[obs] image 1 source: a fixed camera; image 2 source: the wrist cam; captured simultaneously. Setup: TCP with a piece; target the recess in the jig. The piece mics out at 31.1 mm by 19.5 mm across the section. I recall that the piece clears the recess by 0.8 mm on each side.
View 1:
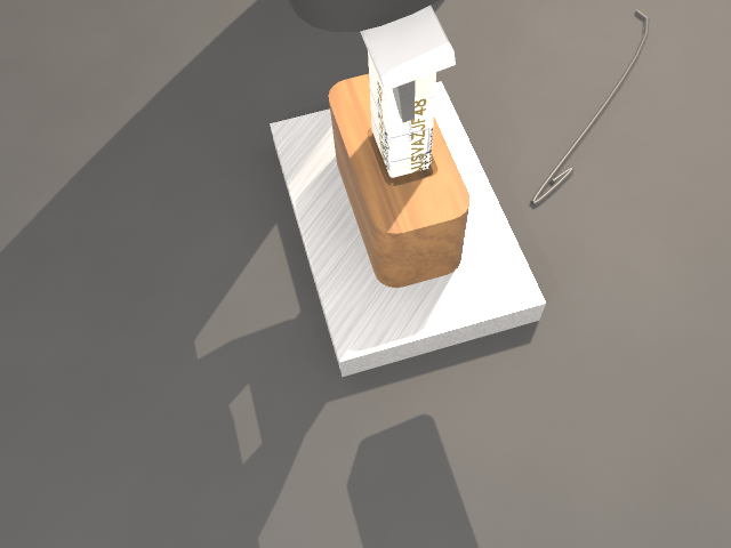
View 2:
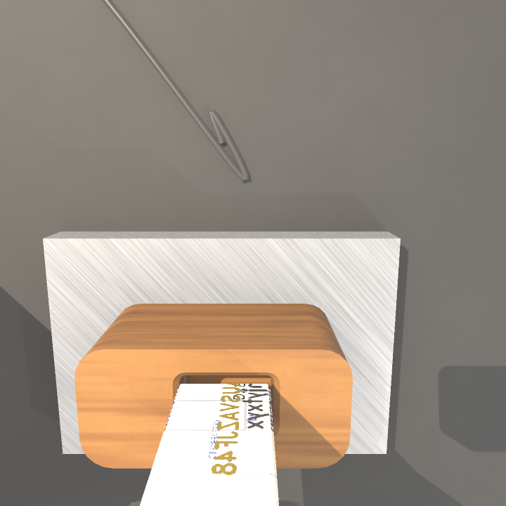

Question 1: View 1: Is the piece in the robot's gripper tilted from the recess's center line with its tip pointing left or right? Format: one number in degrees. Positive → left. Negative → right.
0

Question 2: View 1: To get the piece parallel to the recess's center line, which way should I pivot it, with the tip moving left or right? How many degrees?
0°

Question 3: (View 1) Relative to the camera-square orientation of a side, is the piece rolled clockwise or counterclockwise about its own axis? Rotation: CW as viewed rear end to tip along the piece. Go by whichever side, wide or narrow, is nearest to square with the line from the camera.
Counterclockwise

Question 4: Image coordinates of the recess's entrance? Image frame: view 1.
(401, 150)

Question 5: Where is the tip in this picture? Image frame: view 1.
(400, 147)

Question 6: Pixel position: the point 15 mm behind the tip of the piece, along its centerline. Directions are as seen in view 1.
(400, 125)

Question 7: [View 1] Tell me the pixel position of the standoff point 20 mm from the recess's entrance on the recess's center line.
(401, 121)

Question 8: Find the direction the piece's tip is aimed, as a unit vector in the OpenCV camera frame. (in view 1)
[0.04, 0.49, 0.87]

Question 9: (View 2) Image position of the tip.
(224, 409)

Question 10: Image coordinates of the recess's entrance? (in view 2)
(226, 406)

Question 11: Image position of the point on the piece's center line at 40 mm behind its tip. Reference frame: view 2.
(215, 492)

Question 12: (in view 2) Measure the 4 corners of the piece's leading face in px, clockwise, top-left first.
(178, 383), (270, 383), (269, 435), (179, 435)

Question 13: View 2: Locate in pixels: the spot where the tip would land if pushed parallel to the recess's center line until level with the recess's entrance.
(224, 407)

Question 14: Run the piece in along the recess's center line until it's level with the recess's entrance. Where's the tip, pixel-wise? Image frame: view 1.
(400, 149)

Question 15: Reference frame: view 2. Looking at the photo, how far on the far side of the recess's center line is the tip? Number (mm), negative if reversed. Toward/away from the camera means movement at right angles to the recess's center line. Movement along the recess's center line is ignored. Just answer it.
0.4
